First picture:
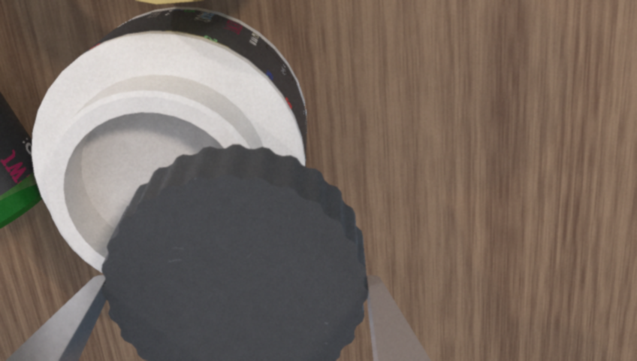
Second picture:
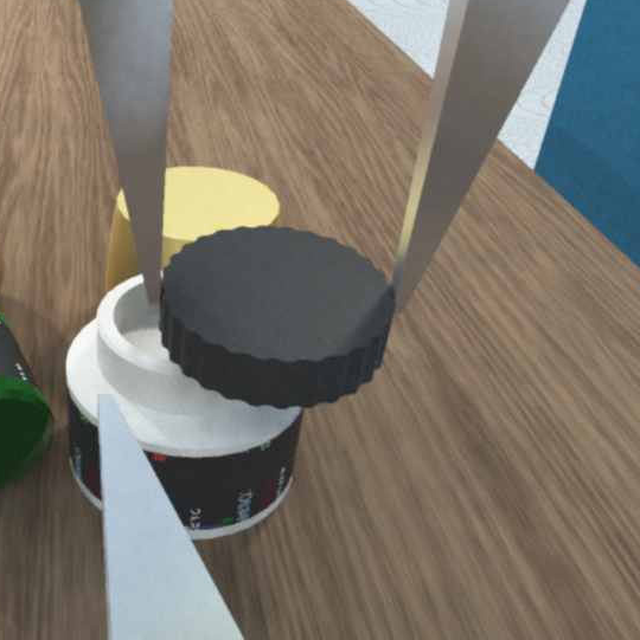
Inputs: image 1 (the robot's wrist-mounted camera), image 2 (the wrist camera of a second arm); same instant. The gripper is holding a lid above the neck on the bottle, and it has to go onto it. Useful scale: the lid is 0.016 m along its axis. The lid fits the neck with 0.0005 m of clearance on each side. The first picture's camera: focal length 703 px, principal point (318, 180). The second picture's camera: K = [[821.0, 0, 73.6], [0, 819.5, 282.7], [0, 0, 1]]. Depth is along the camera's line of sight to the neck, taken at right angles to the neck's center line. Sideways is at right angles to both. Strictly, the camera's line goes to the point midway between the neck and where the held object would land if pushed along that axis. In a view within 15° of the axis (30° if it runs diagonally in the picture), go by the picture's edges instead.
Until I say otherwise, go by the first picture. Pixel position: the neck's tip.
(154, 198)
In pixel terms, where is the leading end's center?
(242, 256)
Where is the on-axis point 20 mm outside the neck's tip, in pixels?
(135, 237)
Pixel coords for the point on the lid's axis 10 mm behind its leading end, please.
(237, 279)
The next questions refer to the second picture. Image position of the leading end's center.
(269, 331)
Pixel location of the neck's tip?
(188, 315)
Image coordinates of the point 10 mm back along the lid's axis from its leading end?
(272, 302)
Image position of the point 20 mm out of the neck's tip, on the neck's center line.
(192, 258)
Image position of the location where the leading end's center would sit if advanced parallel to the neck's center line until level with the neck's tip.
(267, 345)
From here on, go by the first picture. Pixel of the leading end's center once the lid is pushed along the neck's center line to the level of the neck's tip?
(244, 246)
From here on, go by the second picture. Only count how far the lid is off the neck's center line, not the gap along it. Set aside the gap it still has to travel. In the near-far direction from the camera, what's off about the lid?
It's too near the camera.
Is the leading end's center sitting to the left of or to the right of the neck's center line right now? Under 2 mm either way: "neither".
Right
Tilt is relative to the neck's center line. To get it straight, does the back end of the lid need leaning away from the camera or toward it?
Away from the camera
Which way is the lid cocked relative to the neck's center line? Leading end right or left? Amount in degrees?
0°
